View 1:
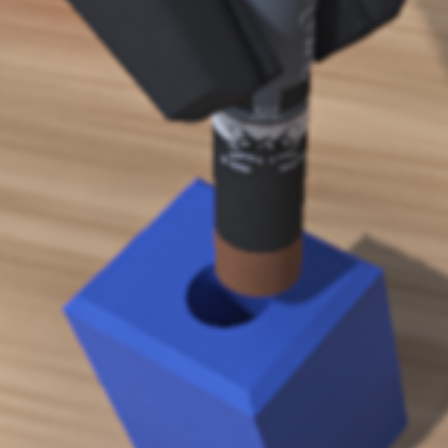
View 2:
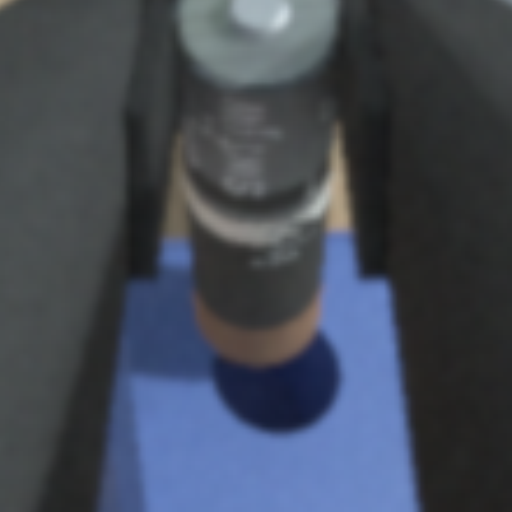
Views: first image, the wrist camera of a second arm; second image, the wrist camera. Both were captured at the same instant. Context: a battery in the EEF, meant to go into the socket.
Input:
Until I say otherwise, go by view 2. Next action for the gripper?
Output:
Swing the battery's rear end 12 degrees right and 4 degrees toward the bottom of the picture, pivoting on its tip. Shift the battery 2.7 mm right and 3.8 mm toward the bottom of the picture. Then slide it straight in.
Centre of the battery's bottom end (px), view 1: (258, 268)
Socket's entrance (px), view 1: (230, 292)
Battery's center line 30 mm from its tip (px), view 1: (261, 67)
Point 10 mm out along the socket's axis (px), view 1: (213, 241)
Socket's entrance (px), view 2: (276, 371)
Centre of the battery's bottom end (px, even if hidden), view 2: (257, 308)
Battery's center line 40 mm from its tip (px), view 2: (257, 53)
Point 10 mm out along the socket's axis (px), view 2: (303, 334)
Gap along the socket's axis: 5.2 mm
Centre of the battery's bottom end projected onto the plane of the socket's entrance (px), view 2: (245, 328)
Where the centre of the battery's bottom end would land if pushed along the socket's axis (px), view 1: (265, 294)
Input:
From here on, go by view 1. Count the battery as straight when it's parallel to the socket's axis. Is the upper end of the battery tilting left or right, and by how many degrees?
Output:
Right, 12 degrees
